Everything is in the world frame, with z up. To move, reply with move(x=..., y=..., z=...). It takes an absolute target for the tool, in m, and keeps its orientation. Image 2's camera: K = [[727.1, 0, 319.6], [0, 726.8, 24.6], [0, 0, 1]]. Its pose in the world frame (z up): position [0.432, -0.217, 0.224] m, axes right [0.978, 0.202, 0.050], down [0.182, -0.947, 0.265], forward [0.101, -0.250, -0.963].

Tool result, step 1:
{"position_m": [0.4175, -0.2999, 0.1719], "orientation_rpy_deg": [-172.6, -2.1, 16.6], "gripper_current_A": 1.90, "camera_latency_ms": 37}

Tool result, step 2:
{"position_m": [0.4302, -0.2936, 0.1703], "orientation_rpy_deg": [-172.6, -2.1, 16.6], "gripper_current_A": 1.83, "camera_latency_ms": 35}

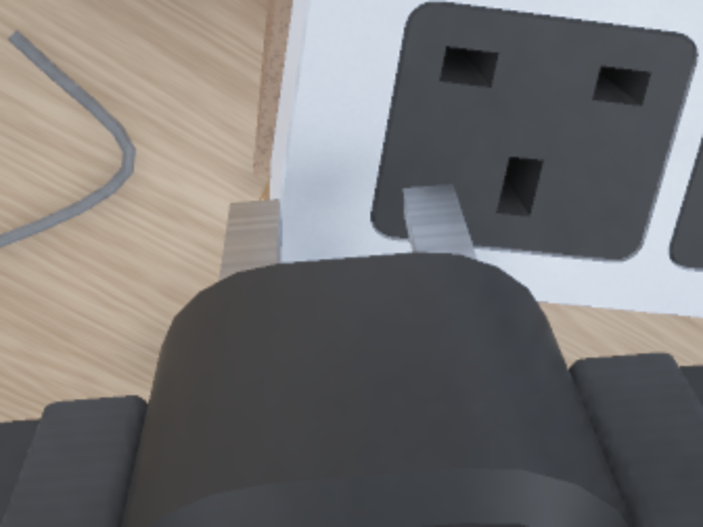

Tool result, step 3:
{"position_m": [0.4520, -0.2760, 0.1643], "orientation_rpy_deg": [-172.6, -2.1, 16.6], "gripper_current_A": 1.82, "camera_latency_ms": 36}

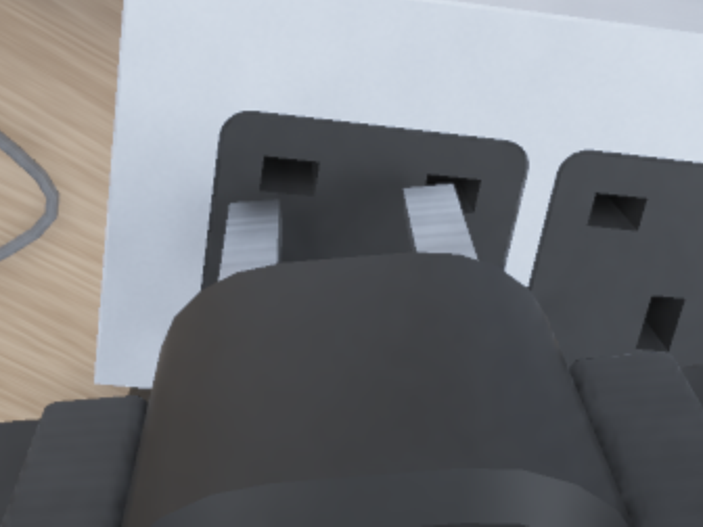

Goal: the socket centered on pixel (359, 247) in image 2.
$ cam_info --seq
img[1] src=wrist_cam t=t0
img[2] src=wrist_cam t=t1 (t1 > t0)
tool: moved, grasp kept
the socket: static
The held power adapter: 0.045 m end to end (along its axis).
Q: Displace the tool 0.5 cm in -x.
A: move(x=0.4470, y=-0.2760, z=0.1643)
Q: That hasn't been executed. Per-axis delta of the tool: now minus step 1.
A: [0.0345, 0.0239, -0.0076]
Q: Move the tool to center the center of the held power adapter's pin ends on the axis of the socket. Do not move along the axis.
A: move(x=0.4539, y=-0.2752, z=0.1643)
